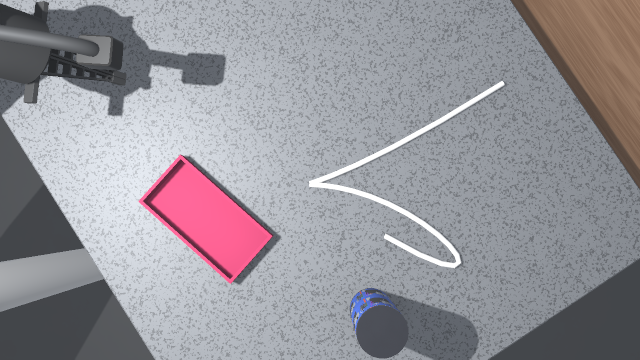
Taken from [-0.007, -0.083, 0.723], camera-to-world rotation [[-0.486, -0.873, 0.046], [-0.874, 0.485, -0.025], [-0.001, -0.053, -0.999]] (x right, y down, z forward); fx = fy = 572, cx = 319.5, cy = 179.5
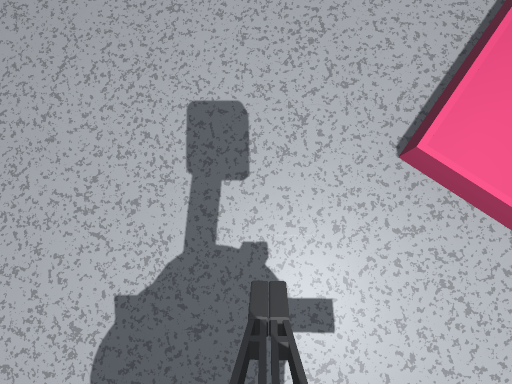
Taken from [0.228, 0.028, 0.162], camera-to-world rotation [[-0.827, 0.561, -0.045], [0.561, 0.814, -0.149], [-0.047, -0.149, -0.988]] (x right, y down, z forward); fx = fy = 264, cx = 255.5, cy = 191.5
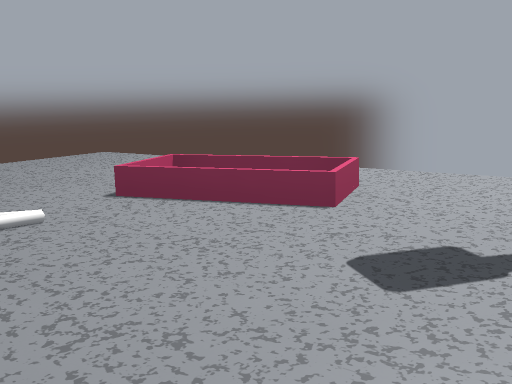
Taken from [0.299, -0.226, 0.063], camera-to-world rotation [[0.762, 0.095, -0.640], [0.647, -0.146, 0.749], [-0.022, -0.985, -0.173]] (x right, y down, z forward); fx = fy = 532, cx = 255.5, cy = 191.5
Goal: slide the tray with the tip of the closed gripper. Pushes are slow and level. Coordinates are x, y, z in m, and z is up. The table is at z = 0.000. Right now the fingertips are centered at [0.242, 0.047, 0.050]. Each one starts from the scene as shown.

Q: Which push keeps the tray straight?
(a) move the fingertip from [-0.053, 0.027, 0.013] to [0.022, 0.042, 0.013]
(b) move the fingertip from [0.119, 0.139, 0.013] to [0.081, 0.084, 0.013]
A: (a)
